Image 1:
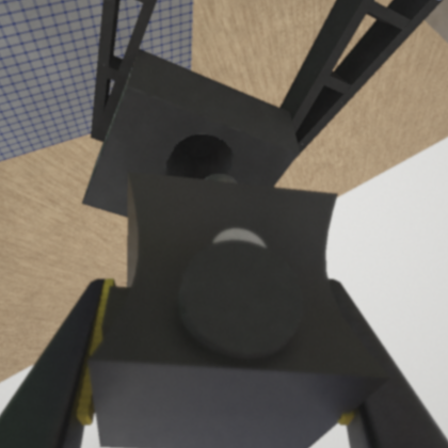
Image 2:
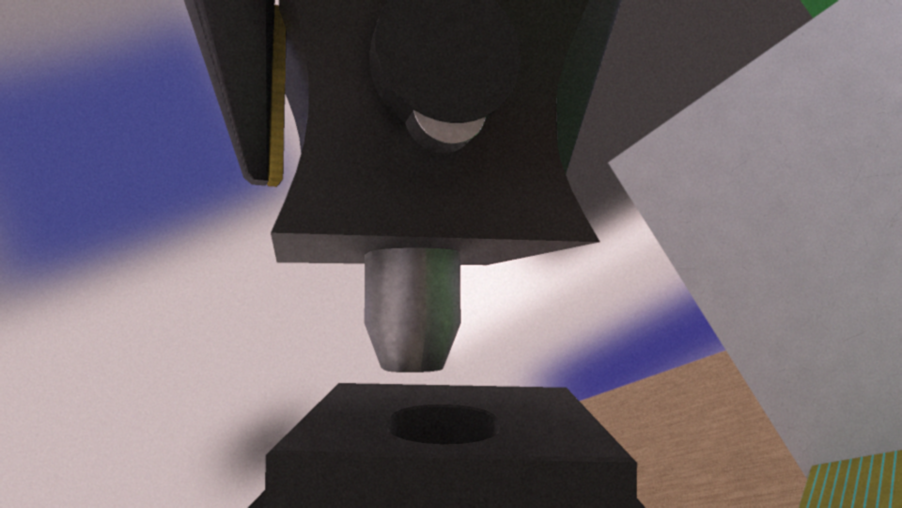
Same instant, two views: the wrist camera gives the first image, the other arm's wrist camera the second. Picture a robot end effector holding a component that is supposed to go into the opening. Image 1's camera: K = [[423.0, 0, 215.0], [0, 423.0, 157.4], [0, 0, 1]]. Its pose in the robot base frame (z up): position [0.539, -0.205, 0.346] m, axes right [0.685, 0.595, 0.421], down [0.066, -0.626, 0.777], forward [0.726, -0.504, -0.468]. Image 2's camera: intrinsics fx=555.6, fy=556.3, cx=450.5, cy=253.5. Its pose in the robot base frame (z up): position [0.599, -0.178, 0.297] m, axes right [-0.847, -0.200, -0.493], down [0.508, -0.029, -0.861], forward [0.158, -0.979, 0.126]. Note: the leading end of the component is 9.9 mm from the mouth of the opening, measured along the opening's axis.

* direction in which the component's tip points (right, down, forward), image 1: [0.00, -0.68, 0.73]
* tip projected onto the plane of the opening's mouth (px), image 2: (410, 424)
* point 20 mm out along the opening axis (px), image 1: (196, 213)
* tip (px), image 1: (218, 190)
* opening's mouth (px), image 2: (443, 421)
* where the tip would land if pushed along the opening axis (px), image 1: (218, 168)
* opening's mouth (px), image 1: (198, 166)
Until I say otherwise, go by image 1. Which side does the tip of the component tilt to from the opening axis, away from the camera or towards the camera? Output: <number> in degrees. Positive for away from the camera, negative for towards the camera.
-4
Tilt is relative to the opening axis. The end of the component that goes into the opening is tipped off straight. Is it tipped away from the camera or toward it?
toward
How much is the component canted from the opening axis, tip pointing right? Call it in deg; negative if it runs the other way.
0
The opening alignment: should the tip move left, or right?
left
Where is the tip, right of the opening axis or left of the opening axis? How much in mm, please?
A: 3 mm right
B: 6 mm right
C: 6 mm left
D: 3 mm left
B
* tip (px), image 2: (411, 368)
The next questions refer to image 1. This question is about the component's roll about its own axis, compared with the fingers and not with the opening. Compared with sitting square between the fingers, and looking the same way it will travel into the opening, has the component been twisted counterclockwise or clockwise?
clockwise
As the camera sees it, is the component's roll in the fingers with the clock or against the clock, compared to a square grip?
with the clock
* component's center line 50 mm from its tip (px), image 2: (411, 95)
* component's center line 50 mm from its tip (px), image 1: (219, 366)
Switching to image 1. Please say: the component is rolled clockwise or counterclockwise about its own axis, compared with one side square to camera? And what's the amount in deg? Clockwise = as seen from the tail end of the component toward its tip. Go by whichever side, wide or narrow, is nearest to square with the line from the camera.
clockwise, 9°
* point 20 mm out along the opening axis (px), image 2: (445, 310)
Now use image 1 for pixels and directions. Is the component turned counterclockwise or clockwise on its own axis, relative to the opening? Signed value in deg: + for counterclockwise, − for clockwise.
17
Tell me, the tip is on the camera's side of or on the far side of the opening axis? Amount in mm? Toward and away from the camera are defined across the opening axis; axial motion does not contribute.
far side, 1 mm
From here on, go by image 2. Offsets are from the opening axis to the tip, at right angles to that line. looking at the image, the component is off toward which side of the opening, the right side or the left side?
the left side
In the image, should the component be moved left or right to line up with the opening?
Right
